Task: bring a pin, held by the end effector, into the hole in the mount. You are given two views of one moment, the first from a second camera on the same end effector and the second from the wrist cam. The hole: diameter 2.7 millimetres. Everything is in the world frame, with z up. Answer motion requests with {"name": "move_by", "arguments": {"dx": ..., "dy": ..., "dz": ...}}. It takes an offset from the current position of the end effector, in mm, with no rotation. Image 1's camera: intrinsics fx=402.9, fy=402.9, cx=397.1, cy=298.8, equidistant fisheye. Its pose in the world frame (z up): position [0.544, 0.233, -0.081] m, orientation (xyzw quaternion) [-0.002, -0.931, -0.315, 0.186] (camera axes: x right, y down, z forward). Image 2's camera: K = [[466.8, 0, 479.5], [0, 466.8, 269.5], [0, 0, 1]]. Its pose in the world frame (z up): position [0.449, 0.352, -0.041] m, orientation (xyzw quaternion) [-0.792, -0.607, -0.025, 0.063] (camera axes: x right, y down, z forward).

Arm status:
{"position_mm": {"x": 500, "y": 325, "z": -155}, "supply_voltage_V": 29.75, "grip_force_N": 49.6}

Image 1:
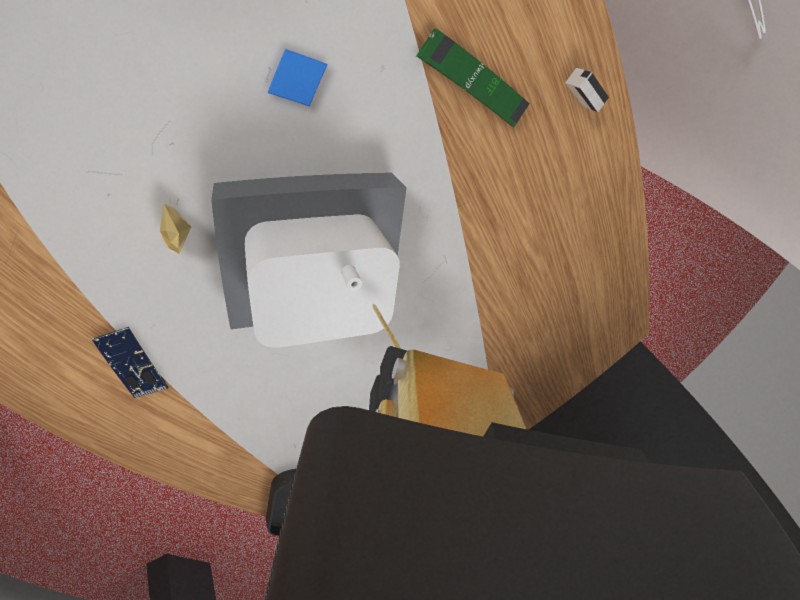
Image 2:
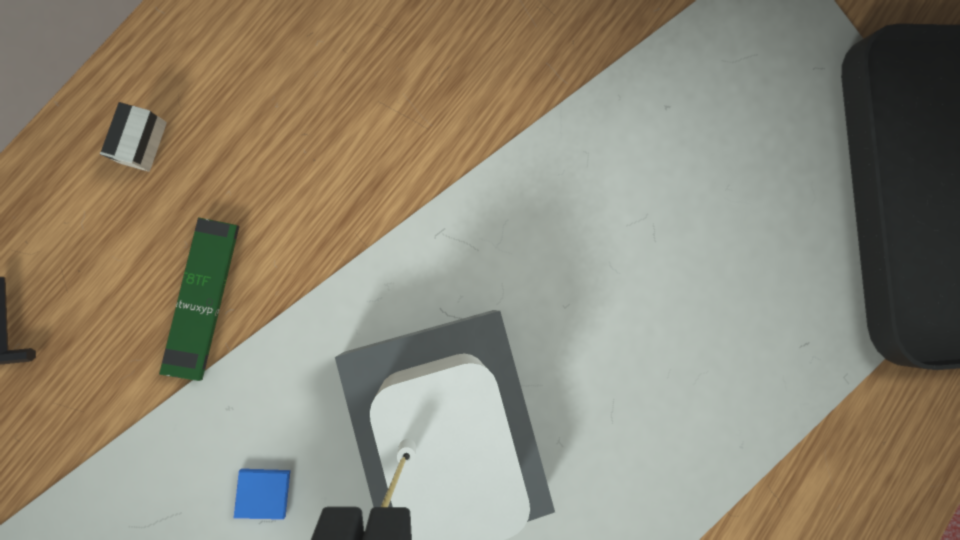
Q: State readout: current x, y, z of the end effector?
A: {"x": 500, "y": 325, "z": -155}

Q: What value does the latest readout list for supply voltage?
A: 29.75 V

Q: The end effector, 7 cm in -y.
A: {"name": "move_by", "arguments": {"dx": 0, "dy": -70, "dz": 0}}
